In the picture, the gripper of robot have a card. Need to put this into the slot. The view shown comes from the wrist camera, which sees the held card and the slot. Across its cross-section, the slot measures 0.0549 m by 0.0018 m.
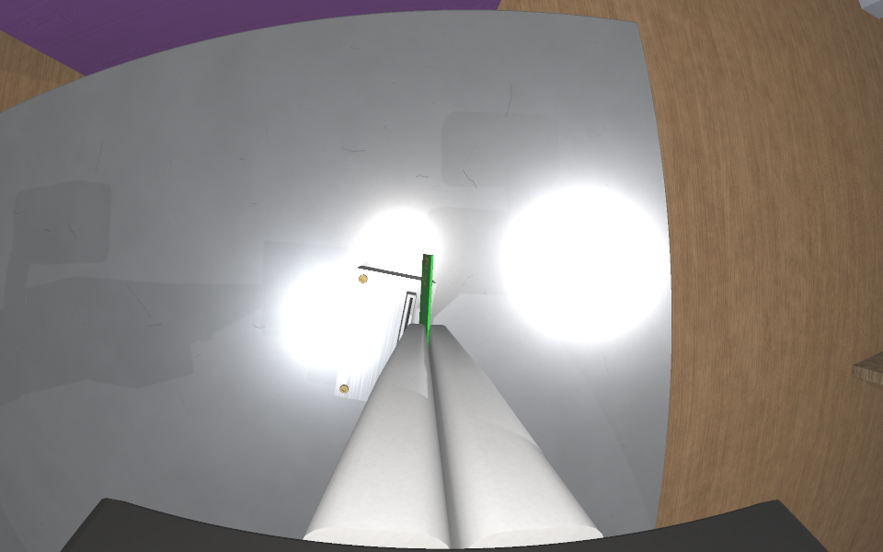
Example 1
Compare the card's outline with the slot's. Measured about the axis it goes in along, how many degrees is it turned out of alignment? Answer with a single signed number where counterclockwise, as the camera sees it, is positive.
+8 degrees
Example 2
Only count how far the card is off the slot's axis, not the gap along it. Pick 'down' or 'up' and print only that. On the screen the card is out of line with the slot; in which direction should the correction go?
down
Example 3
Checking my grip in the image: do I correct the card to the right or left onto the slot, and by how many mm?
Left, 10.2 mm
